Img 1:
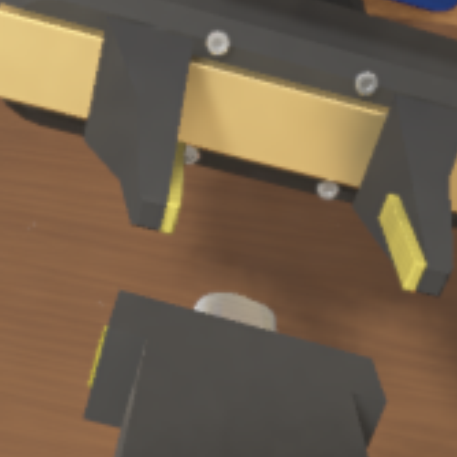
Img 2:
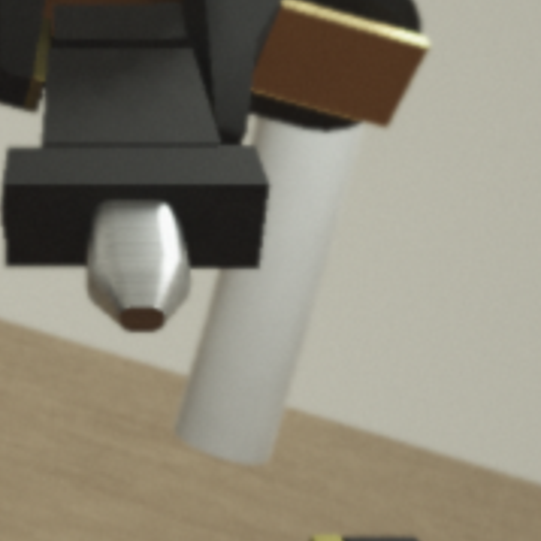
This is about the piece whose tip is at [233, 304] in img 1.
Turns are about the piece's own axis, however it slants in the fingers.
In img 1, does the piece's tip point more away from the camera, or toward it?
away
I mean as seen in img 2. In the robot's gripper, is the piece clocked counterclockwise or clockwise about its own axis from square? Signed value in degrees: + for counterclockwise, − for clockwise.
17
